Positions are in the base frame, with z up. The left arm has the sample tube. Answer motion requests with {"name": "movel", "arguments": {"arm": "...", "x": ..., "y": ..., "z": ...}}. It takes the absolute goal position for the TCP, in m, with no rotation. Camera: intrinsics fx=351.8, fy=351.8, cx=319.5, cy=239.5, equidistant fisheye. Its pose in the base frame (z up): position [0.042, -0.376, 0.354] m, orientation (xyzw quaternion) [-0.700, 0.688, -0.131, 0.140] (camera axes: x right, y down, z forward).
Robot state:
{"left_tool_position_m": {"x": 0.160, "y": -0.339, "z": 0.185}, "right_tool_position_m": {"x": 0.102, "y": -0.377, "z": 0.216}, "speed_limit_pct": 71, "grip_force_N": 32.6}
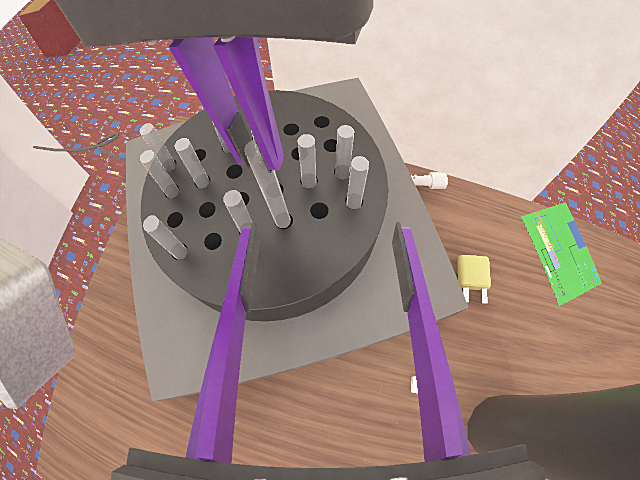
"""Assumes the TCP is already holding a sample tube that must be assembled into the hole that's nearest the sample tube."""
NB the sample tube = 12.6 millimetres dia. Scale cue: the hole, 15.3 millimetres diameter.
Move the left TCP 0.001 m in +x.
{"name": "movel", "arguments": {"arm": "left", "x": 0.161, "y": -0.339, "z": 0.185}}

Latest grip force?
32.6 N
